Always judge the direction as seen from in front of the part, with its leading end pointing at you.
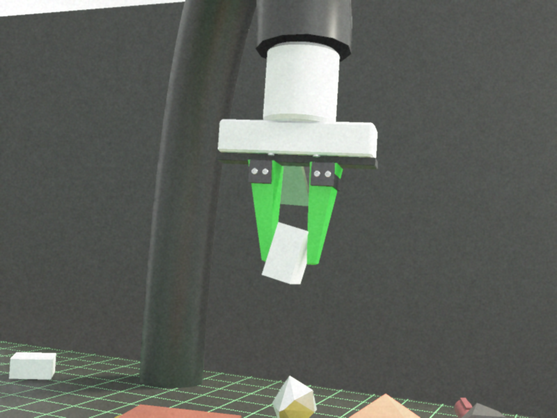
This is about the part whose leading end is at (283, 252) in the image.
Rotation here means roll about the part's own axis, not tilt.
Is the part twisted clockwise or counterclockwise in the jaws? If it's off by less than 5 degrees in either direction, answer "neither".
clockwise
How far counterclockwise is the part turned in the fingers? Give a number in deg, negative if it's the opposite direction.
-14
